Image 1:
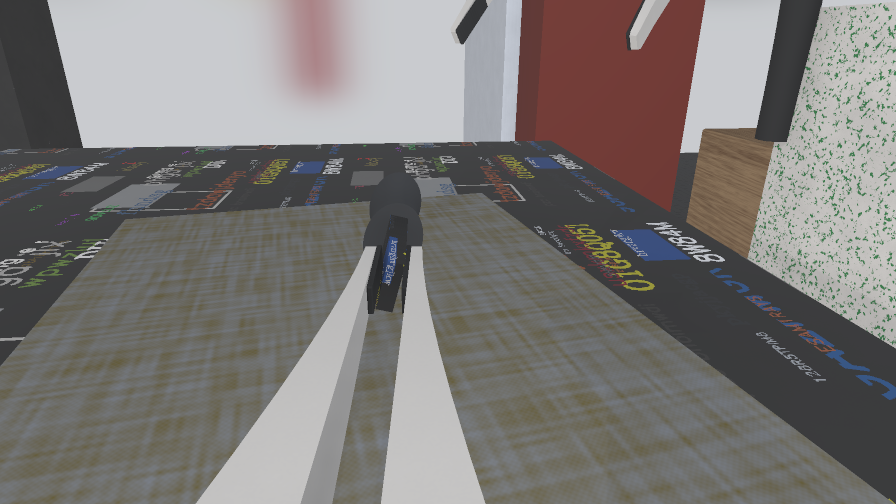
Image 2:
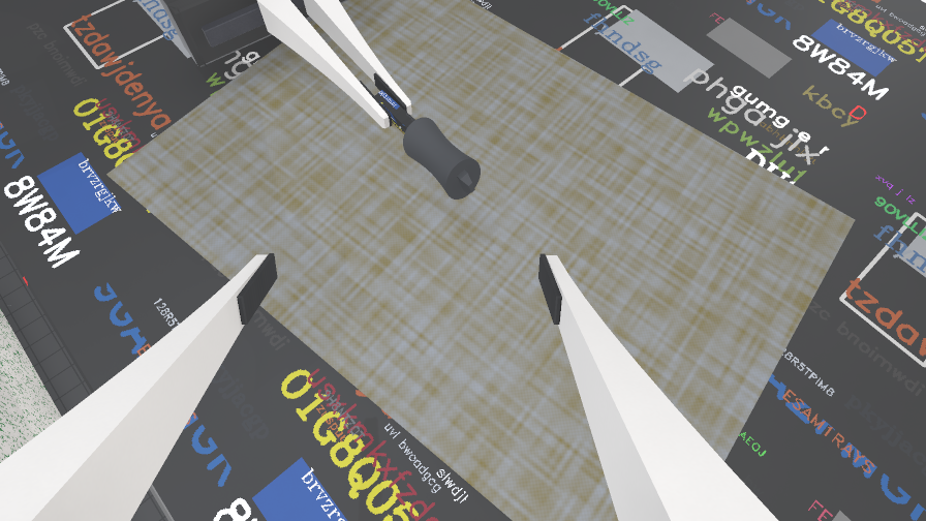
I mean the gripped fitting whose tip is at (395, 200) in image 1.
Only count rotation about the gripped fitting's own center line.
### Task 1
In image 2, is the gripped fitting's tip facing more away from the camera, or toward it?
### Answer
toward
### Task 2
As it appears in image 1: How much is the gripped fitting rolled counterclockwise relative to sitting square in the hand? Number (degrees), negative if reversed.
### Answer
-15.0
